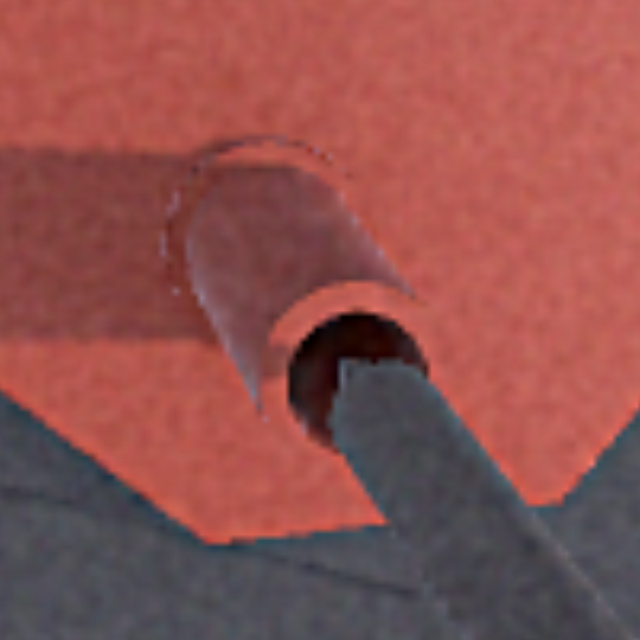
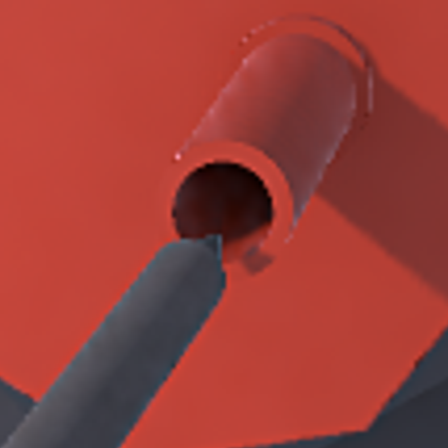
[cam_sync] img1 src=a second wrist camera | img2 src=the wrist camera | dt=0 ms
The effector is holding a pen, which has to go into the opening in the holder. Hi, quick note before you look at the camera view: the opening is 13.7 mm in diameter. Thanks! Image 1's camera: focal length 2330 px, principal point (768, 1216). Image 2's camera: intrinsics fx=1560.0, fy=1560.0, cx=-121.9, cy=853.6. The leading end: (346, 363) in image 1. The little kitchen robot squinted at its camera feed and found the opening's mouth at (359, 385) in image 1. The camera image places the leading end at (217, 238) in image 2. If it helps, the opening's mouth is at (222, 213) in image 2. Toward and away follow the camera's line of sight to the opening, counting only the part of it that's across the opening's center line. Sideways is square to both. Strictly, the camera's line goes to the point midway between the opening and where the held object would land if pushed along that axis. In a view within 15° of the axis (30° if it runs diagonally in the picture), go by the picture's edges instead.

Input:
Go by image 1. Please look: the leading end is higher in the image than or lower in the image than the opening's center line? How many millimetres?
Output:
Higher, 2.6 mm
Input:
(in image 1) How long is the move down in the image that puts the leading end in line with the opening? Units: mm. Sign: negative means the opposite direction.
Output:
+2.6
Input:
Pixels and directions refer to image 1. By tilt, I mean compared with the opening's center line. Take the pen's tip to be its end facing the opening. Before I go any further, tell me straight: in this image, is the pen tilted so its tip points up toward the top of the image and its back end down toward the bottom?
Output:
Yes
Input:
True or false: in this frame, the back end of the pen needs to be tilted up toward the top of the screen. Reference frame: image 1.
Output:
True
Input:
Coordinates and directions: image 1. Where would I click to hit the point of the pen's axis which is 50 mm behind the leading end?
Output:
(504, 581)
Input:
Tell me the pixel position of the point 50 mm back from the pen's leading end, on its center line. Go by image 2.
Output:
(100, 396)
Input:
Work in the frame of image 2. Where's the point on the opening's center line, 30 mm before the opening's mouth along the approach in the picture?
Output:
(161, 310)
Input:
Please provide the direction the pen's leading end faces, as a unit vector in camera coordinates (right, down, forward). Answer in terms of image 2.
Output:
[0.41, -0.62, 0.67]
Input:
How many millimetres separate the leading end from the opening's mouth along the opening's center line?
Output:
1.2 mm
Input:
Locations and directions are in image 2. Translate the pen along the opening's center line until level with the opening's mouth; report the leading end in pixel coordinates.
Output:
(219, 234)
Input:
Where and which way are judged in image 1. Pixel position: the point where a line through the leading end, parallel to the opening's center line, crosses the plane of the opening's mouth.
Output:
(344, 359)
